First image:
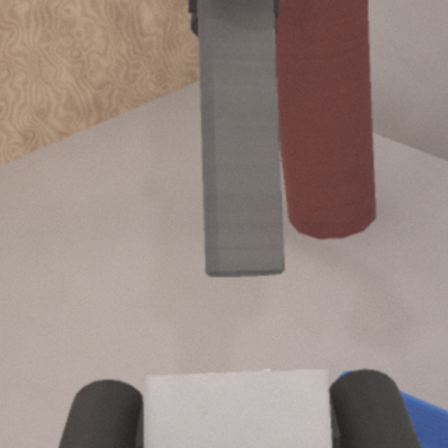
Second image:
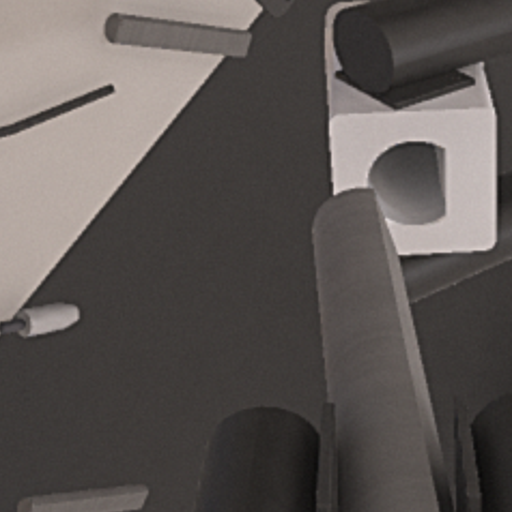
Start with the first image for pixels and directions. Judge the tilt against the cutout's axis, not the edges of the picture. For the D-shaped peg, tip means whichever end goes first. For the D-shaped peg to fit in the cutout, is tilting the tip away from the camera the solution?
No
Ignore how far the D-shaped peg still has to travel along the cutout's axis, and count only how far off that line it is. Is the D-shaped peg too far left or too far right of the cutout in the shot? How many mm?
Right, 2 mm
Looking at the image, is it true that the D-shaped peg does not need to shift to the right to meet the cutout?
Yes
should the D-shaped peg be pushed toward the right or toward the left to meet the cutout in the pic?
toward the left
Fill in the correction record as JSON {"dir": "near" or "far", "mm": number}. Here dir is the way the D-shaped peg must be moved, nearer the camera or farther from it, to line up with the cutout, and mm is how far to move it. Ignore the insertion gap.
{"dir": "near", "mm": 8}
